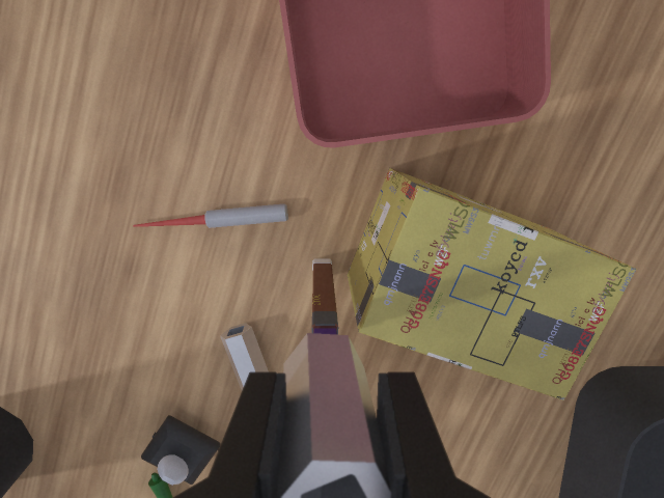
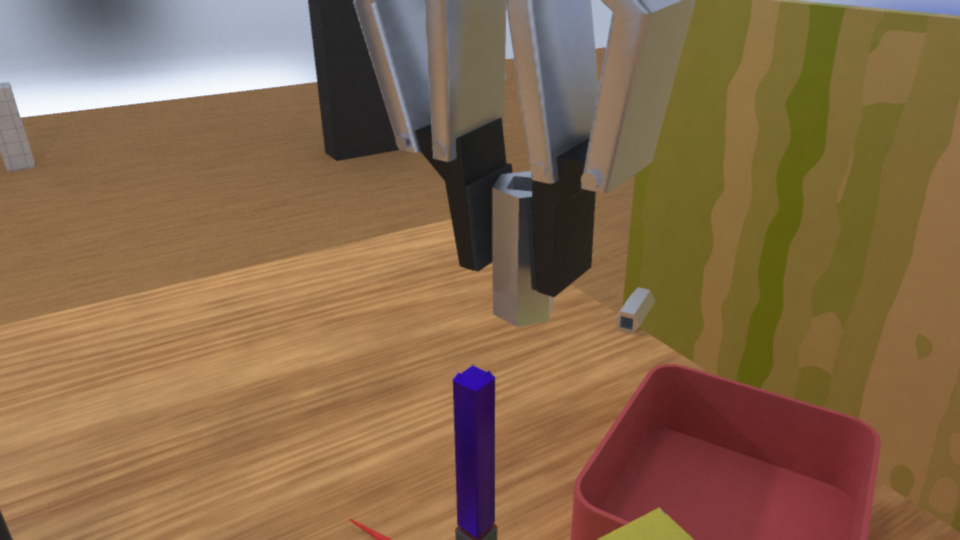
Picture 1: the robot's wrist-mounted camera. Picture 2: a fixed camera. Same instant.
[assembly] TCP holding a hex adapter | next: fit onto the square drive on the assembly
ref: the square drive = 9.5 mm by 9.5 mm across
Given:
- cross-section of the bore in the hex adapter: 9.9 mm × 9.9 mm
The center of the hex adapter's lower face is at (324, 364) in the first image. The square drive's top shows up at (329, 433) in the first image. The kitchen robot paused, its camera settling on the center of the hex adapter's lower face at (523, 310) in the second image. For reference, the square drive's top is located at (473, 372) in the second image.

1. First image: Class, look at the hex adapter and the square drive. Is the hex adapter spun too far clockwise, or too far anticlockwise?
anticlockwise

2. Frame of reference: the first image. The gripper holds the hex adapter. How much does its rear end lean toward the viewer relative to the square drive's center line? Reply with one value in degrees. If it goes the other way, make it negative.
-3

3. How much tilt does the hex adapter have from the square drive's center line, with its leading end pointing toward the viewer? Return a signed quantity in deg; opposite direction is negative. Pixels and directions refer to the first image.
3

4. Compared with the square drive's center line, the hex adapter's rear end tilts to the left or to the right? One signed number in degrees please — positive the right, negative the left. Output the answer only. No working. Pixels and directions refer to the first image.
2

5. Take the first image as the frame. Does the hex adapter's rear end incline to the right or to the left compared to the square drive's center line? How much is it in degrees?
right, 2 degrees

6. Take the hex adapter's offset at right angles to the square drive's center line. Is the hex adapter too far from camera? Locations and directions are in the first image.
No
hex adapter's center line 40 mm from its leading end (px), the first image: (336, 488)
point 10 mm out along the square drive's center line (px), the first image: (330, 457)
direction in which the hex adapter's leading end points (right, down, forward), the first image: [-0.07, -0.31, 0.95]
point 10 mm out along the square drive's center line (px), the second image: (473, 344)
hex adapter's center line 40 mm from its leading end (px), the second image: (526, 195)
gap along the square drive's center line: 9.0 mm
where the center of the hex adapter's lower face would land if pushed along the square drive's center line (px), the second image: (523, 333)
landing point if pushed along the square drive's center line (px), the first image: (323, 348)

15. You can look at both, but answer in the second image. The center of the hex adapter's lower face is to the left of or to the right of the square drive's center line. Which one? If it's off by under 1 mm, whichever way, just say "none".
right
